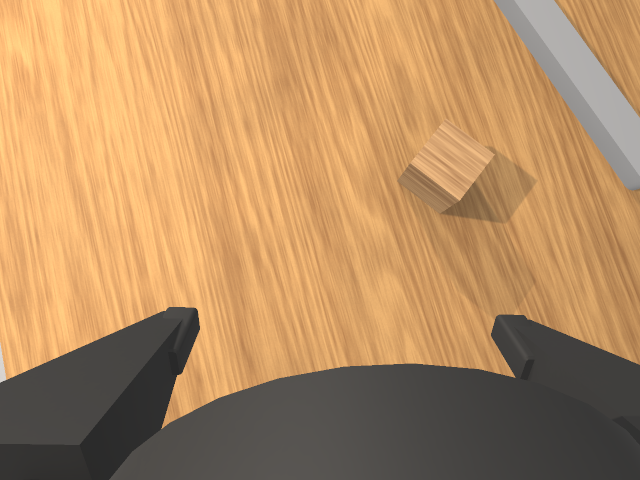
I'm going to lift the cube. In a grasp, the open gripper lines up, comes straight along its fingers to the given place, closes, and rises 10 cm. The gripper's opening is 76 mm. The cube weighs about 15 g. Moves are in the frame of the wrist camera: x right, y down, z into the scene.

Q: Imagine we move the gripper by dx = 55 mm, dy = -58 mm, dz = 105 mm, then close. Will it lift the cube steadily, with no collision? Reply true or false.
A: true

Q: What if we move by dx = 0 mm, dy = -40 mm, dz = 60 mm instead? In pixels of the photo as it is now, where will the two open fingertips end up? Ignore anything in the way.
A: (244, 190) and (429, 196)

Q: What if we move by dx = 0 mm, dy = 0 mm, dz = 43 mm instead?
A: (235, 295) and (441, 299)

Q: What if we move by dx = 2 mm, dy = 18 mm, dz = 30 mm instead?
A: (232, 355) and (460, 359)

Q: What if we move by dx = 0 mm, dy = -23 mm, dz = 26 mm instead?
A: (223, 232) and (458, 238)

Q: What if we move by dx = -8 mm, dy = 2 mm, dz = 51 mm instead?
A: (217, 296) and (414, 301)

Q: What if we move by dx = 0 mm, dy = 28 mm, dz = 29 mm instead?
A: (226, 386) and (454, 390)
